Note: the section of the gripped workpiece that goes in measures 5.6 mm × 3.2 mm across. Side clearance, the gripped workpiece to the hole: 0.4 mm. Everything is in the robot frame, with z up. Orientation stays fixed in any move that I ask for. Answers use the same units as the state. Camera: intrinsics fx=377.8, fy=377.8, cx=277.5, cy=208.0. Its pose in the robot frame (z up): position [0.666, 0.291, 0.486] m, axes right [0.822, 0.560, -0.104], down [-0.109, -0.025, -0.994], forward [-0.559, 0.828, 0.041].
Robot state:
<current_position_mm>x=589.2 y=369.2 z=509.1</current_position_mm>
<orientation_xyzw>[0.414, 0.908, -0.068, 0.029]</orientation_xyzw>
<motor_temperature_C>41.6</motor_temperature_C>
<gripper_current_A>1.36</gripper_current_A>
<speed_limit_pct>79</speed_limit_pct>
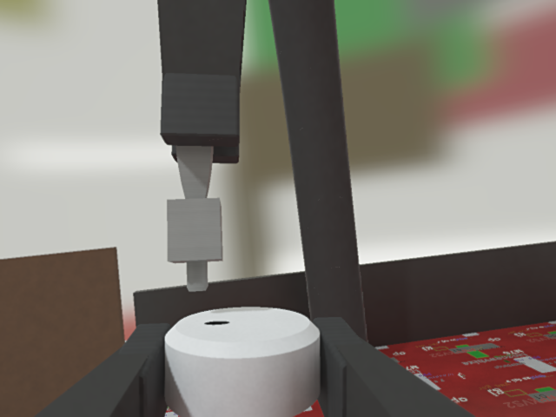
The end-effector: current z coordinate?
509.1

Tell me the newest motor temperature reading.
41.6 C

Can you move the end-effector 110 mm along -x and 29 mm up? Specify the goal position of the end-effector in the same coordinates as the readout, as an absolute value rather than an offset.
x=479.2 y=369.2 z=538.1

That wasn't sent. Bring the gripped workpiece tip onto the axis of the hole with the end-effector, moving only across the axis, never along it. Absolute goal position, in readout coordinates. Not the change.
x=598.4 y=367.0 z=508.5
